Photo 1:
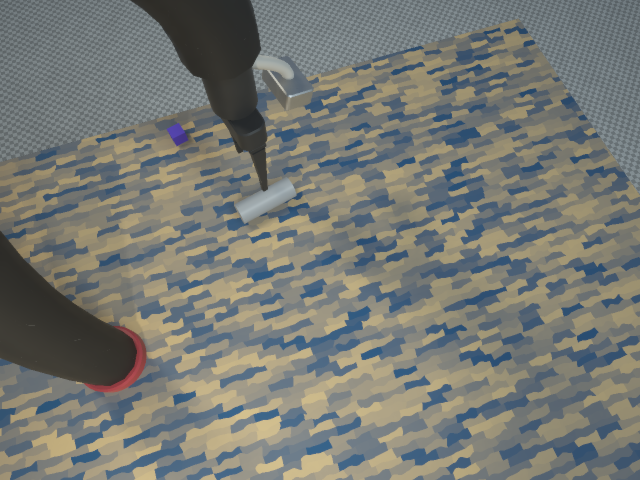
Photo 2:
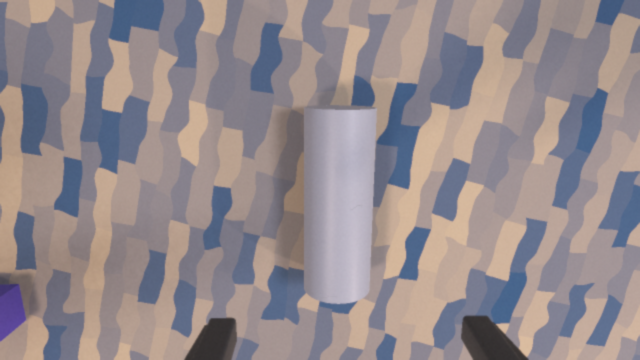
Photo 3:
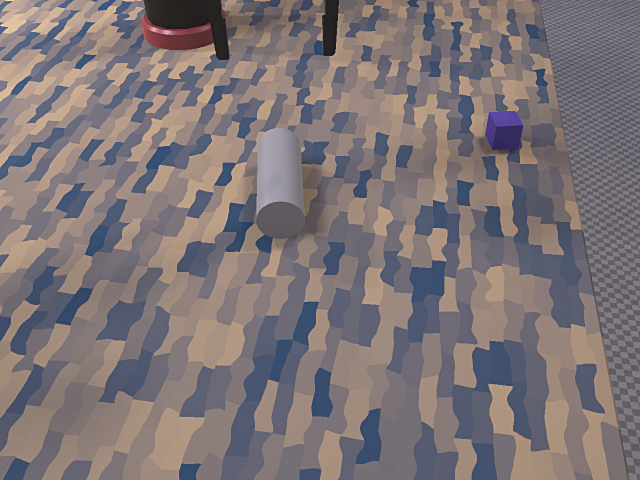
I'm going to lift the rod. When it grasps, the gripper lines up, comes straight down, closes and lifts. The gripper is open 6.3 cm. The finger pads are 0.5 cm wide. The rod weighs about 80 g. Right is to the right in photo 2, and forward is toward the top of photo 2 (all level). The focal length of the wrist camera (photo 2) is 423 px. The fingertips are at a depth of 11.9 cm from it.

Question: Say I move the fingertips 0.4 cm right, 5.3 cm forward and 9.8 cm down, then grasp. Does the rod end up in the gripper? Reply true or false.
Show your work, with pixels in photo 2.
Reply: Open fingertips: (276, 112) and (408, 111)
Their height above the table: 1.9 cm
Way in: clear.
The fingers overlap it by 1.6 cm from their tips.
Width at the pads: 3.3 cm
Once gripped, the pads press on it about 5° from head-on.
Weight: about 80 g
Center of mass: (338, 201), 4.6 cm horizontally from the middle of where it's gripped
The pads can hold that.
Answer: true

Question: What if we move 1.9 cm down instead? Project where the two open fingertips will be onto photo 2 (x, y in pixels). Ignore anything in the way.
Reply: (247, 296) and (441, 294)

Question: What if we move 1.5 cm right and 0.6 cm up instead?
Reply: (290, 342) and (525, 340)

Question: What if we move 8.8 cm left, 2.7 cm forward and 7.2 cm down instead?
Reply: (56, 177) and (204, 176)

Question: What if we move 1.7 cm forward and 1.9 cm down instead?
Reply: (245, 247) and (444, 245)
